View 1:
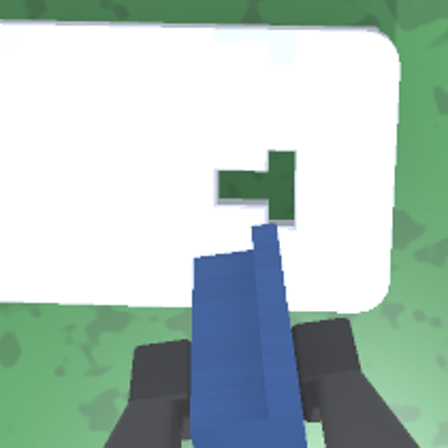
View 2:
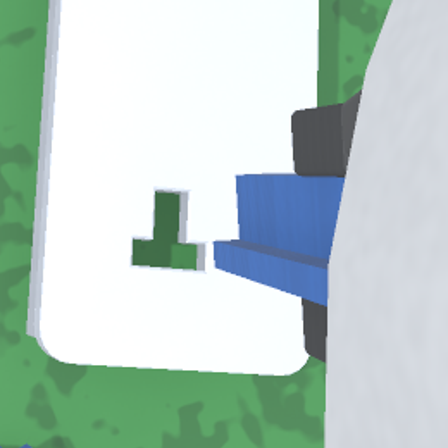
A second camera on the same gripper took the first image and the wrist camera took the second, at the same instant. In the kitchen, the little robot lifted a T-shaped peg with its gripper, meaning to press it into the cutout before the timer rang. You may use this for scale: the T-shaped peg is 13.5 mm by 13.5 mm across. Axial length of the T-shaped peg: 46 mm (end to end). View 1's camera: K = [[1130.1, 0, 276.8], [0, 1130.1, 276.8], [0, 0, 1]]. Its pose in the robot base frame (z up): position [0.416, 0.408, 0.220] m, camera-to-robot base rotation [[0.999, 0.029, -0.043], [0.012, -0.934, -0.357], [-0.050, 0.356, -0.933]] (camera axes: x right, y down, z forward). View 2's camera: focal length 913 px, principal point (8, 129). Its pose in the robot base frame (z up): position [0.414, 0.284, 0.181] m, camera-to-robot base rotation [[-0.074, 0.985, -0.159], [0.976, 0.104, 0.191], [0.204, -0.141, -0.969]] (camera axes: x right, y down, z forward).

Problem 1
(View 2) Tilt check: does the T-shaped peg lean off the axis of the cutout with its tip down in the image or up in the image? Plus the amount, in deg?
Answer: 5 degrees up
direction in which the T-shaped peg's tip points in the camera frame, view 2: [-0.09, 0.04, 0.99]
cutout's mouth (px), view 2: (171, 229)
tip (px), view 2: (256, 219)
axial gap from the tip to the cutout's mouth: 37.3 mm
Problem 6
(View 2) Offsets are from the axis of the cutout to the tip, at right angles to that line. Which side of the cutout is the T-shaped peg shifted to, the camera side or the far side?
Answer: The camera side, 1.6 mm.
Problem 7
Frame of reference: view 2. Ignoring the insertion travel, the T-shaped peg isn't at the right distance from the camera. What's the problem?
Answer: It's too close to the camera.
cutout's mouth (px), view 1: (255, 189)
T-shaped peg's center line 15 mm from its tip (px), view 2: (297, 225)
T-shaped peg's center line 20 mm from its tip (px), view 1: (242, 331)
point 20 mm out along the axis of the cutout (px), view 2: (216, 224)
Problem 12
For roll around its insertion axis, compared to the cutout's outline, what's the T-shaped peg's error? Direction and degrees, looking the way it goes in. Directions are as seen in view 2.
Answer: Counterclockwise 8°
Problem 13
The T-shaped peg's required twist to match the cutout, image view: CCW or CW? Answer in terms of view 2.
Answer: CW
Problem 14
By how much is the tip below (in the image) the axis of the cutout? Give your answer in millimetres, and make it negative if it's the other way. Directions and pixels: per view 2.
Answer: -0.3
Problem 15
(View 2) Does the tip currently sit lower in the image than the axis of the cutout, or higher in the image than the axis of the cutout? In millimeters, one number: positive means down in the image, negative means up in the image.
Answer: -0.3
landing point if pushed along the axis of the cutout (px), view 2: (163, 228)
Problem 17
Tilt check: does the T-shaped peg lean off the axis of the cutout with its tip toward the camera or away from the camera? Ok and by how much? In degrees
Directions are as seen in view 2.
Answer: 7 degrees away
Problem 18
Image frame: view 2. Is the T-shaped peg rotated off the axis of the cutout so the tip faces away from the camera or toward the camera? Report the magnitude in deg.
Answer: 7 degrees away
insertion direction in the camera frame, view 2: [-0.20, 0.14, 0.97]
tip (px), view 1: (238, 267)
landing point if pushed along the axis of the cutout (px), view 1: (255, 197)
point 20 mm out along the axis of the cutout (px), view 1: (247, 222)
